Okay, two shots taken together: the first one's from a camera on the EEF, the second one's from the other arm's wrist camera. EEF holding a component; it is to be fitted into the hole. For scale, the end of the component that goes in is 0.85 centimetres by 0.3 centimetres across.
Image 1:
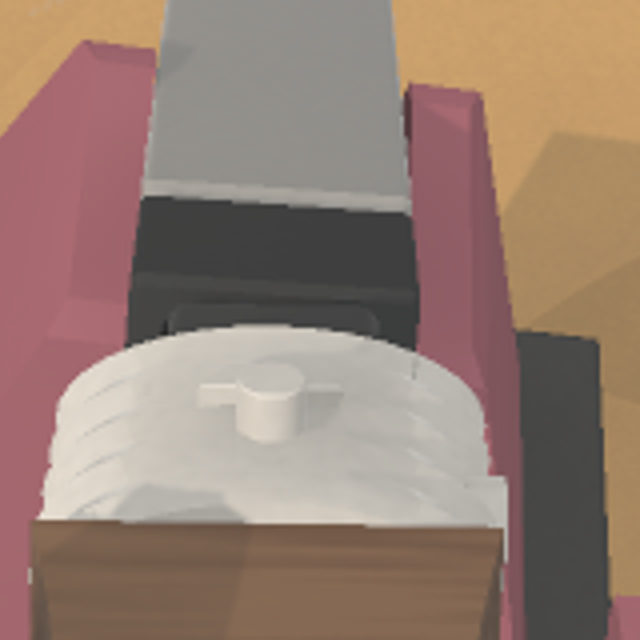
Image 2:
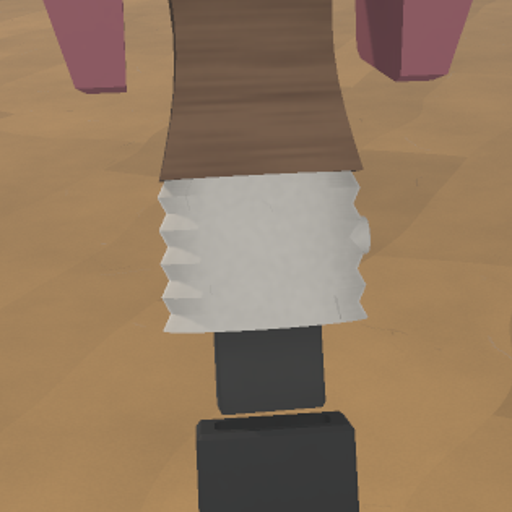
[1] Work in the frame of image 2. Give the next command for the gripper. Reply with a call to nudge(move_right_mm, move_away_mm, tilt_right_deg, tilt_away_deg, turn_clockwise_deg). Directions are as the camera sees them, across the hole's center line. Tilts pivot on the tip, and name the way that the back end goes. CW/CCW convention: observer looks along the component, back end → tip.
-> nudge(0.1, -1.4, 0, 0, 3)

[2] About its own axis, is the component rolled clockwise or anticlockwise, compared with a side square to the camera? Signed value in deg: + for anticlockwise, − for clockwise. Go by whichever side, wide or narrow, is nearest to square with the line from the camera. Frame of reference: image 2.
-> +7
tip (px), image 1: (273, 338)
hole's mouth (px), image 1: (270, 360)
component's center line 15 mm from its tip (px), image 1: (267, 545)
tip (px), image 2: (271, 408)
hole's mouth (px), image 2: (273, 422)
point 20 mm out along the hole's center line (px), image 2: (260, 166)
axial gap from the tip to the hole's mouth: 0.8 mm
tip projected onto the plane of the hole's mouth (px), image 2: (271, 418)
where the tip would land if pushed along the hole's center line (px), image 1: (273, 328)

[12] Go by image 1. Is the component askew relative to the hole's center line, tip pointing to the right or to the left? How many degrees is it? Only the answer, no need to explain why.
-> 0°
